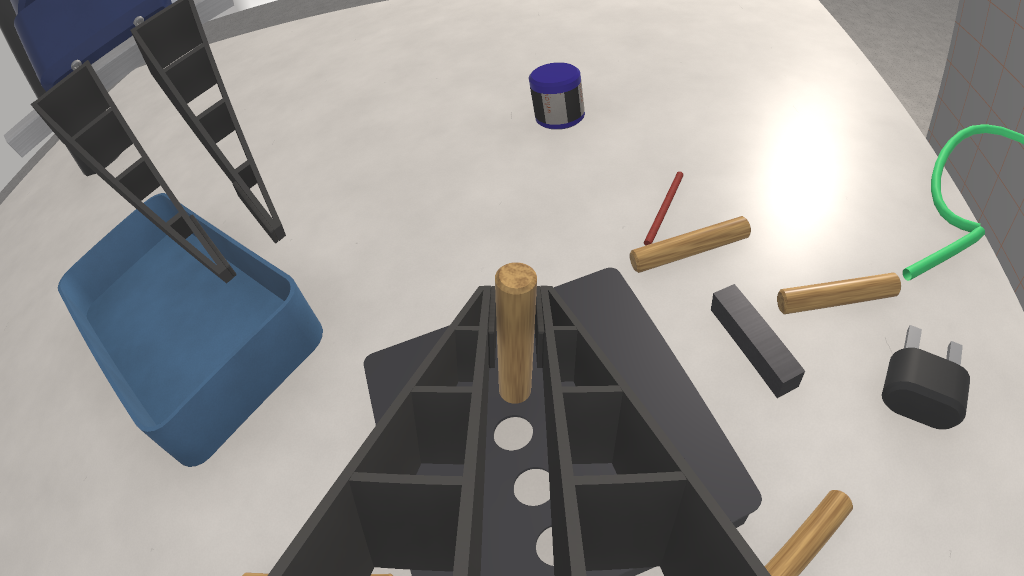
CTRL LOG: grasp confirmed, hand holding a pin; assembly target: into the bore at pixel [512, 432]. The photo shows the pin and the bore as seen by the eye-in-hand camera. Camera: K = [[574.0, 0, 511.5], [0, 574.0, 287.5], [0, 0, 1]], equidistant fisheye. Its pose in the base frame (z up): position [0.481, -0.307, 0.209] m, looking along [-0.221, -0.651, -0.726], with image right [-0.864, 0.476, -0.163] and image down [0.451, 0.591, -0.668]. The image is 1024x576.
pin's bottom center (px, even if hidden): [515, 391]
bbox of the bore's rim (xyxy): [493, 415, 532, 450]
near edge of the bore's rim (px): [518, 449]
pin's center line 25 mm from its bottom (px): [515, 354]
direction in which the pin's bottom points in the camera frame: [0.00, 0.64, 0.77]
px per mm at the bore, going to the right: 2.7
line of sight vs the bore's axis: 30°
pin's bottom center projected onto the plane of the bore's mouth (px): [518, 402]
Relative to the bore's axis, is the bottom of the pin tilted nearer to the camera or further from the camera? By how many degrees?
5° further
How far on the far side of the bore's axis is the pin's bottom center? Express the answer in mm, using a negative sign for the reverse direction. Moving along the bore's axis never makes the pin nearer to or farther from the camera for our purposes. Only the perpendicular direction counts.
+12
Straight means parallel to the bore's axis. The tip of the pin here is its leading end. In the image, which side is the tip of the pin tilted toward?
Left
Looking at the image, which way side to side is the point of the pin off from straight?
Left
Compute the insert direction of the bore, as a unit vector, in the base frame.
[0.00, 0.00, -1.00]
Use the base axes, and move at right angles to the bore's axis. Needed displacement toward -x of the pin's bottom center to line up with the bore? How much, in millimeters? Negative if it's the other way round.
-8
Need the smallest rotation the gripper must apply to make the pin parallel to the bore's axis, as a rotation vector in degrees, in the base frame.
[7, 7, 0]
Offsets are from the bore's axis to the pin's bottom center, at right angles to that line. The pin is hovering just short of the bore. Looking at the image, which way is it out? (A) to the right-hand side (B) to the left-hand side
A
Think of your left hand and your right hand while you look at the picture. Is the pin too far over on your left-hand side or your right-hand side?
It's too far over on the right-hand side.
